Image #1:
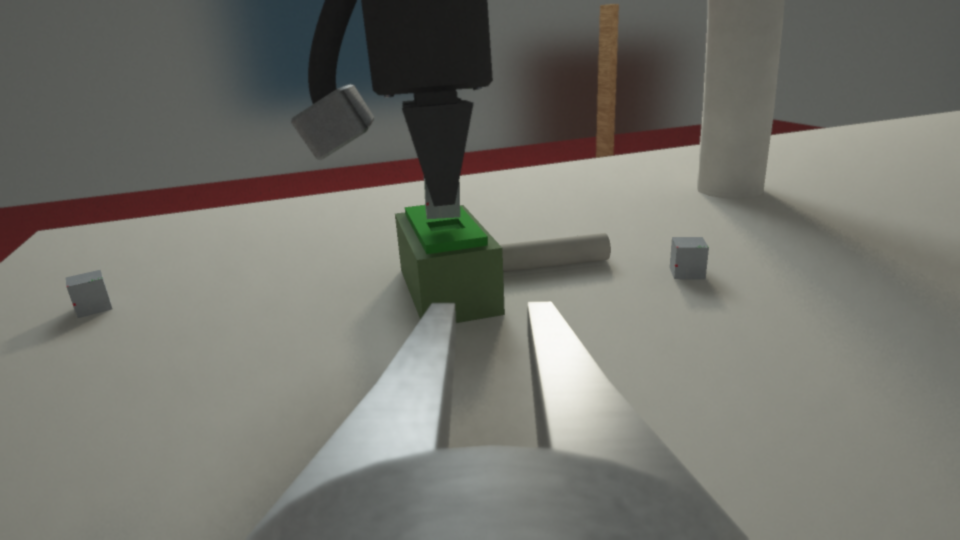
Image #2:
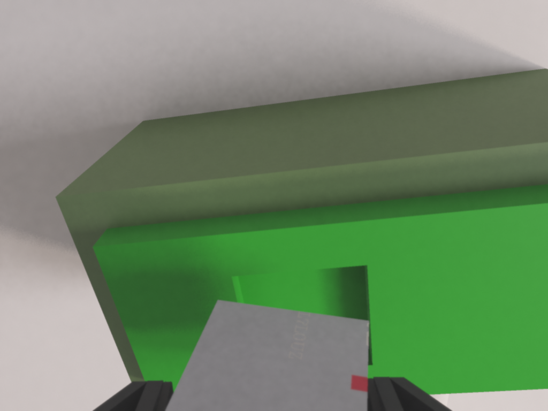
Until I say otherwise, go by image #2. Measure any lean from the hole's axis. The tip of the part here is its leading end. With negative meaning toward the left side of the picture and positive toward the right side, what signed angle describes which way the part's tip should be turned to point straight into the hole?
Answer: -9°
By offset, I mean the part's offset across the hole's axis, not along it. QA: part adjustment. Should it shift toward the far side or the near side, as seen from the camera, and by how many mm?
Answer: Far side, 1.3 mm
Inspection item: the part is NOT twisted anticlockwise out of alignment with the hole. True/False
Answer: True
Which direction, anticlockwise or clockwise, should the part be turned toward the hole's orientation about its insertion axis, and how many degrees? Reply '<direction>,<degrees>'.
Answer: anticlockwise,8
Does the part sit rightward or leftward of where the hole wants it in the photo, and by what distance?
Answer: Leftward, 2.2 mm
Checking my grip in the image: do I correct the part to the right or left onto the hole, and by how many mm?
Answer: Right, 2.2 mm
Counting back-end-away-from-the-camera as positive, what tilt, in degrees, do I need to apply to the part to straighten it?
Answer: -2 degrees
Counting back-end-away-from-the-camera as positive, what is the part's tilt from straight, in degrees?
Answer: 2 degrees
